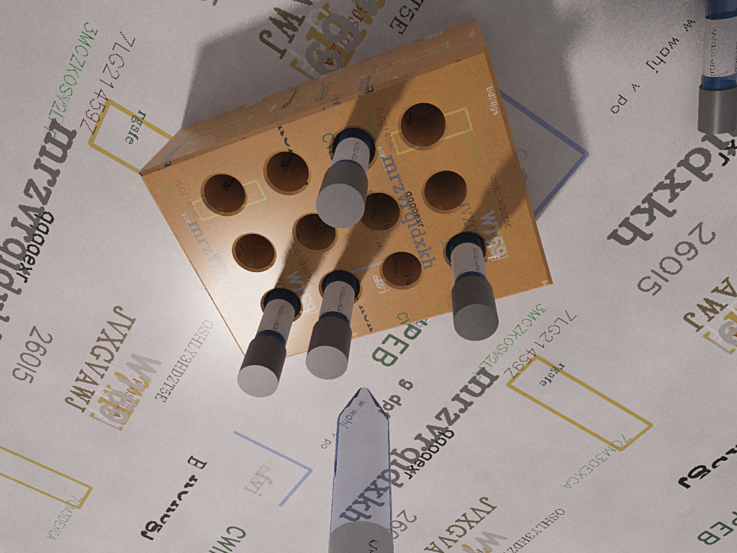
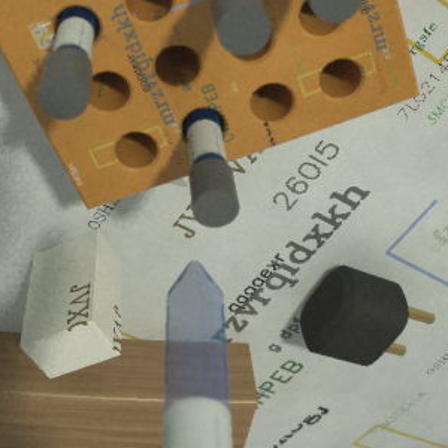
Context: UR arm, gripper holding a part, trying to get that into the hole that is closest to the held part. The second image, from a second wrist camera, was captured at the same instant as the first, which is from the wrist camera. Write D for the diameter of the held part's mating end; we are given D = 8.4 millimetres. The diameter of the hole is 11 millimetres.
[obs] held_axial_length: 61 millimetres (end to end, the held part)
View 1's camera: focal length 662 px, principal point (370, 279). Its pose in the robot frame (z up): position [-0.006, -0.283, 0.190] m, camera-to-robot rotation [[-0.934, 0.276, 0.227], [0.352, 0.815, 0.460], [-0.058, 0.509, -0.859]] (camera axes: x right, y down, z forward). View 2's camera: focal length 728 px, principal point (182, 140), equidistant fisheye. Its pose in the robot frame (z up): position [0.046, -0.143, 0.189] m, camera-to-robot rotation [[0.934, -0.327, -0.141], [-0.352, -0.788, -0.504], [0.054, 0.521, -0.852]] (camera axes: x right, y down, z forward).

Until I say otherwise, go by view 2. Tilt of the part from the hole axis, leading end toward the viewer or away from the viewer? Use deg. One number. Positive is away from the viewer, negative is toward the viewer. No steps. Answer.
+1

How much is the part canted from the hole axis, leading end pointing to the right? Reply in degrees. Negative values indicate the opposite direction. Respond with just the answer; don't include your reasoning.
+3
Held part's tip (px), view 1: (363, 392)
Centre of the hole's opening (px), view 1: (378, 213)
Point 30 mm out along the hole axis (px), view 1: (372, 269)
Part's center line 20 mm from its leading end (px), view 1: (362, 483)
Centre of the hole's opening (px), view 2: (177, 67)
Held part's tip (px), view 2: (194, 265)
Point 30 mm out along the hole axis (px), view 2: (184, 131)
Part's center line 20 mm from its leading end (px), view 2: (196, 360)
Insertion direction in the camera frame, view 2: [-0.05, -0.52, 0.85]
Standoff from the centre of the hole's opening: 0.0716 m
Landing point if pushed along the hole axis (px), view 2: (174, 67)
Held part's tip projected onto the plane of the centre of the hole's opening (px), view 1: (382, 213)

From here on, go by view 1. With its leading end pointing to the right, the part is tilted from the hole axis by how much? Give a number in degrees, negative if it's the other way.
-3

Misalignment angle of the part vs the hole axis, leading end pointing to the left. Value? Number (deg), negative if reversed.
+3

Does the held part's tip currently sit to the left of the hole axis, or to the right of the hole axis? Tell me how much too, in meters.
Right, 0.0008 m

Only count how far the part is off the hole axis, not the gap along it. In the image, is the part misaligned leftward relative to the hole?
No
